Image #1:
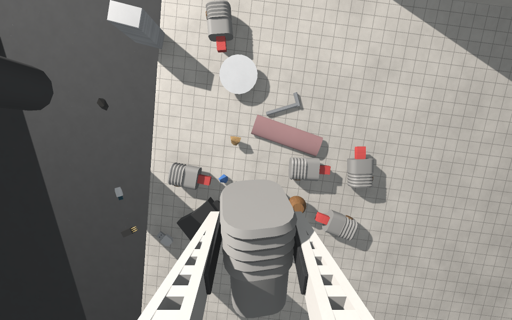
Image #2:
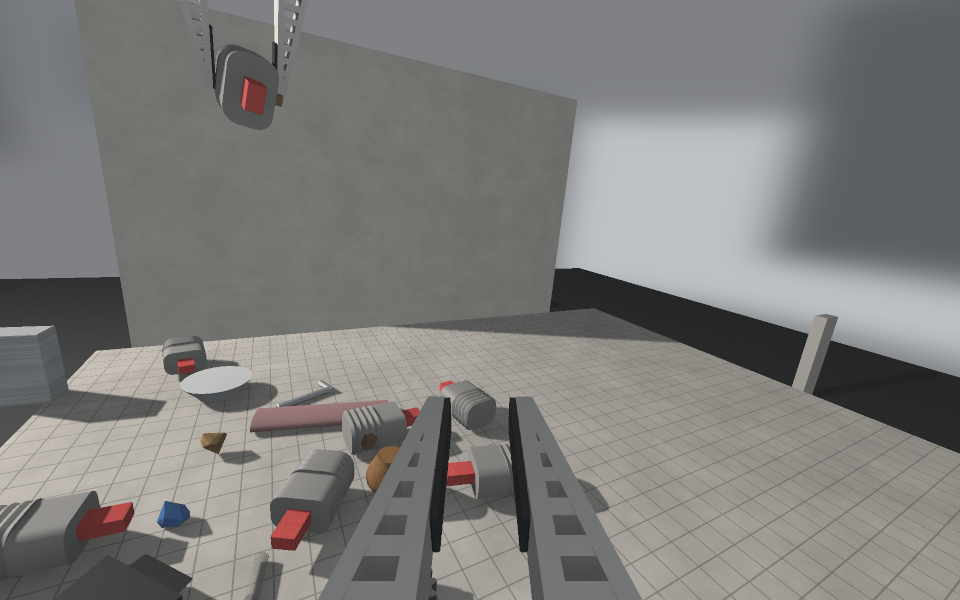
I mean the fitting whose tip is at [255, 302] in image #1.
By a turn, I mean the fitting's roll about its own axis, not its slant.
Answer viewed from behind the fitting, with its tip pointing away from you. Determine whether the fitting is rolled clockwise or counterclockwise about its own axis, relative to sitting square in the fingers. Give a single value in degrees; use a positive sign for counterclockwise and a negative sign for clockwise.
9

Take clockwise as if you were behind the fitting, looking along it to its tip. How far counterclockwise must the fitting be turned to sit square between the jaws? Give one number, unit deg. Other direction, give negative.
-9

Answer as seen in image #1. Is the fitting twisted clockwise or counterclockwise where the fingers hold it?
counterclockwise
